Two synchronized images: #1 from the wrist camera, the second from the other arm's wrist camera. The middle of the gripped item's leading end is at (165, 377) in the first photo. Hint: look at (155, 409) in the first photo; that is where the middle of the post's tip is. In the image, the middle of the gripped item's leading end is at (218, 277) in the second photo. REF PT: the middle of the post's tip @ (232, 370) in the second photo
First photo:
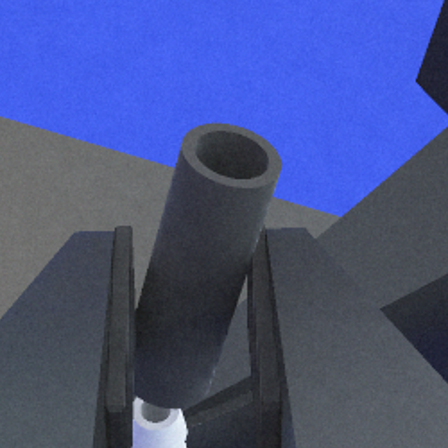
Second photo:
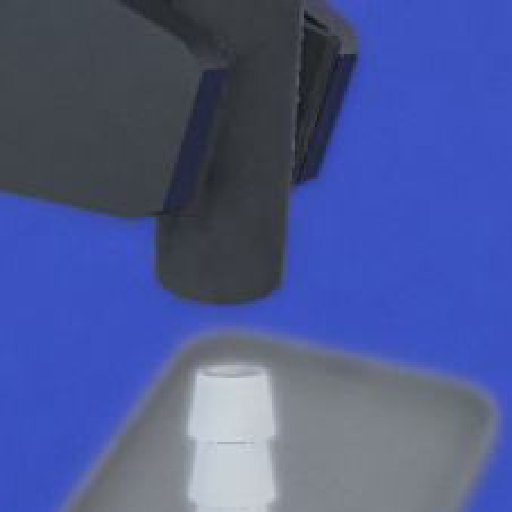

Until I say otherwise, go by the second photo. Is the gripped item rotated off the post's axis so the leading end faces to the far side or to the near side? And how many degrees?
Far side, 18°

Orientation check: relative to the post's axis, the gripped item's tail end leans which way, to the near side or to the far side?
Near side

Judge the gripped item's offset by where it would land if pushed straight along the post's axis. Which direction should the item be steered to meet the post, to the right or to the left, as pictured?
It should be steered to the right.

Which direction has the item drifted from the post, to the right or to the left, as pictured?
It has drifted to the left.

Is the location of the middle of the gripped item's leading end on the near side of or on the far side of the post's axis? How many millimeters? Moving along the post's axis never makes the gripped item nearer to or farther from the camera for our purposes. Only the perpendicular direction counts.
Near side, 0.7 mm

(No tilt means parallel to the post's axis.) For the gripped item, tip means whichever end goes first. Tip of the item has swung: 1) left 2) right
1

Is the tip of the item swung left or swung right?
It's swung left.
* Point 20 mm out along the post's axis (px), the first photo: (149, 292)
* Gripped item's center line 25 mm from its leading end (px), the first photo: (224, 178)
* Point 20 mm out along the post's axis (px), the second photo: (232, 64)
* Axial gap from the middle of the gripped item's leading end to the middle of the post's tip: 6.5 mm
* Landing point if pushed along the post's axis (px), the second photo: (218, 372)
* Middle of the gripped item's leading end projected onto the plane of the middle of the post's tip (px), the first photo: (166, 412)
